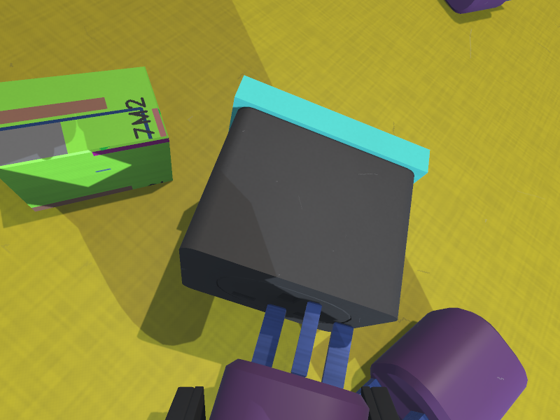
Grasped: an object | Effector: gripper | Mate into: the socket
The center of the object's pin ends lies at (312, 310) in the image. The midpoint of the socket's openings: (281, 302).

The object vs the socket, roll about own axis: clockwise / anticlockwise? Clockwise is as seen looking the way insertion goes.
Anticlockwise
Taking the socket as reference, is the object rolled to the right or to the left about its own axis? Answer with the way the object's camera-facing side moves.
Left
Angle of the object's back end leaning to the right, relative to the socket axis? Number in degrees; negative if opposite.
0
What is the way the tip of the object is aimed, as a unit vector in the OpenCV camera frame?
[0.26, -0.87, 0.42]
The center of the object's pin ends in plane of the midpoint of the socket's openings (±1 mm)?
Yes
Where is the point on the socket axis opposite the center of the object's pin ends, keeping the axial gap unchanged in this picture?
(281, 303)
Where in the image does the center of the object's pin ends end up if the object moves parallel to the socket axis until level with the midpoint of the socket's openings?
(312, 309)
